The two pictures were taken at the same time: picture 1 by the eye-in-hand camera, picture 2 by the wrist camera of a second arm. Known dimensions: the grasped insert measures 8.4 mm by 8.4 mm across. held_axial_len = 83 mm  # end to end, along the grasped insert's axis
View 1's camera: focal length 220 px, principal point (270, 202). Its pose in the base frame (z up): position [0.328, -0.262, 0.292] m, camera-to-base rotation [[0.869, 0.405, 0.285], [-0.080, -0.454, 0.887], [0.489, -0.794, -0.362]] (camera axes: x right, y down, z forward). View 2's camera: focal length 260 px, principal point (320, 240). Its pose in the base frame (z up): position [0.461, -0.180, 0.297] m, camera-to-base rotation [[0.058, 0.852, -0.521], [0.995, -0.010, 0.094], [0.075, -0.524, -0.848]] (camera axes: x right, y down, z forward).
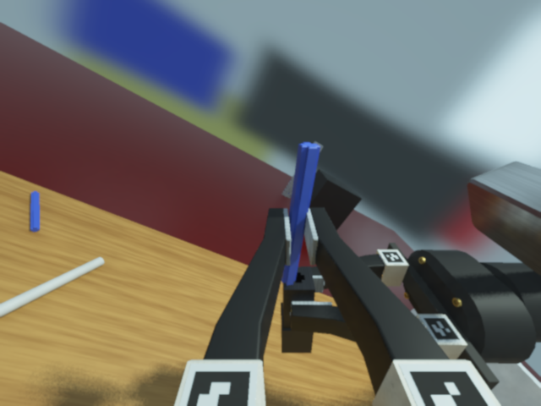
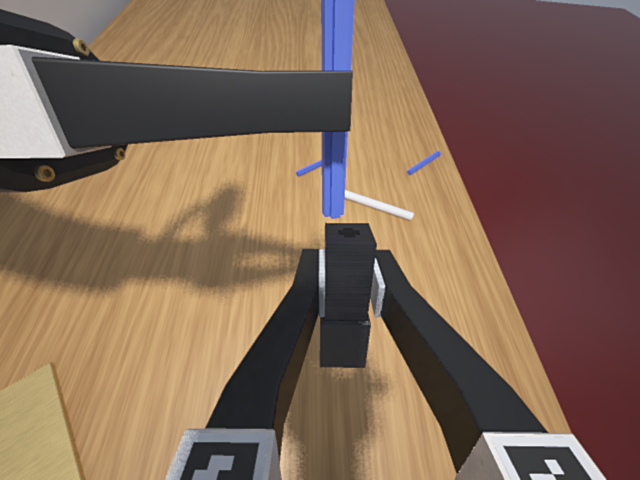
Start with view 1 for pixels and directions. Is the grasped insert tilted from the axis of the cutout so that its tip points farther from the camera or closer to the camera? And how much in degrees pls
0°
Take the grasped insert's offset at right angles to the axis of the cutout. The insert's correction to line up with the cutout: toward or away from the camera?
Away
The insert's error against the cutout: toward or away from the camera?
Toward
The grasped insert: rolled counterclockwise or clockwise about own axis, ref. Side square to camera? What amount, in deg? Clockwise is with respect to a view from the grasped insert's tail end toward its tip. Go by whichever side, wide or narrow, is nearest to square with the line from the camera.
counterclockwise, 26°
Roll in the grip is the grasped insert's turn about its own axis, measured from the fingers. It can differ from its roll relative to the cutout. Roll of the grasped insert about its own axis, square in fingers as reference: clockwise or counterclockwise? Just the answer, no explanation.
counterclockwise
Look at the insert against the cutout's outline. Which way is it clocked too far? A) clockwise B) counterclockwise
B
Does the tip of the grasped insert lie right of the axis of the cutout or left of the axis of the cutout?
left
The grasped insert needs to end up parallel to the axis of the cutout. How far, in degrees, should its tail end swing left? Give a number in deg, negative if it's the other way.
6
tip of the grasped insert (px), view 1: (287, 279)
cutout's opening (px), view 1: (298, 277)
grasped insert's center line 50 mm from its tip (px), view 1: (298, 210)
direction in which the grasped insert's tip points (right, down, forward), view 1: [-0.07, 0.87, 0.49]
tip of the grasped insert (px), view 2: (332, 214)
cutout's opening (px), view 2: (348, 232)
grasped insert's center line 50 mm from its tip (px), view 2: (336, 73)
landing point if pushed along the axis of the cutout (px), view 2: (332, 225)
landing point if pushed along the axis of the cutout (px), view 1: (287, 285)
